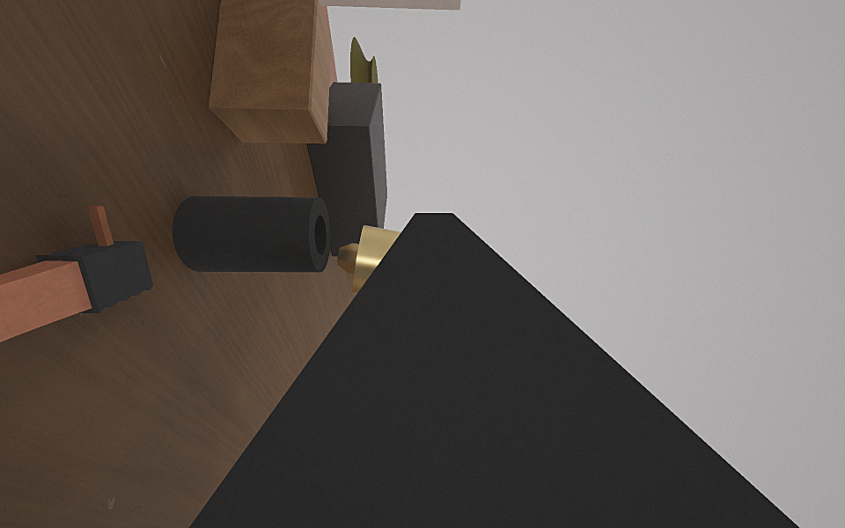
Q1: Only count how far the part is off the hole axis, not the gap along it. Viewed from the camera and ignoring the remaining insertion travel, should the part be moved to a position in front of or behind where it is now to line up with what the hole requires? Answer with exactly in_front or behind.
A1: in_front
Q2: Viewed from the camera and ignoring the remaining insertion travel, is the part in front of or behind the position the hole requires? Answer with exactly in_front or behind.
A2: behind
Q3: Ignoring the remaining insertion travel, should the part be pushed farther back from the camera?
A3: No.
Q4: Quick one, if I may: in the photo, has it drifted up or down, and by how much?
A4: Down, 6.0 mm
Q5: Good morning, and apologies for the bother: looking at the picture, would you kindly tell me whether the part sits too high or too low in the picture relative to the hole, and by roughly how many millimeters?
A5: Too low, by 6.0 mm
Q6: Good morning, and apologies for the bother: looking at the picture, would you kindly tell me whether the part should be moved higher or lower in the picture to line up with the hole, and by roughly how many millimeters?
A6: Higher, by 6.0 mm
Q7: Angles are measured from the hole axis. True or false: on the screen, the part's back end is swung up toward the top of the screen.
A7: False
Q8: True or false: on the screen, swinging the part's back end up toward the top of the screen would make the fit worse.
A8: False
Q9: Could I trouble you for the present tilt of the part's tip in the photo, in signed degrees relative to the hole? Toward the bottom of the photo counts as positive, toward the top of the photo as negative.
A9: -10°
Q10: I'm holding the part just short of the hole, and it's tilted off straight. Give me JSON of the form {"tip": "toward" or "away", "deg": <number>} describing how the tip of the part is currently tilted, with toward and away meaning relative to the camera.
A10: {"tip": "toward", "deg": 7}
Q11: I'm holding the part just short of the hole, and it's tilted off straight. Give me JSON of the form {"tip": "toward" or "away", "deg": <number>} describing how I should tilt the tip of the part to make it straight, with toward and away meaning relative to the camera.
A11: {"tip": "away", "deg": 7}
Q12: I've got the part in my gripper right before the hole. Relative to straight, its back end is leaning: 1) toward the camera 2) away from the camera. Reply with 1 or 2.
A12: 2
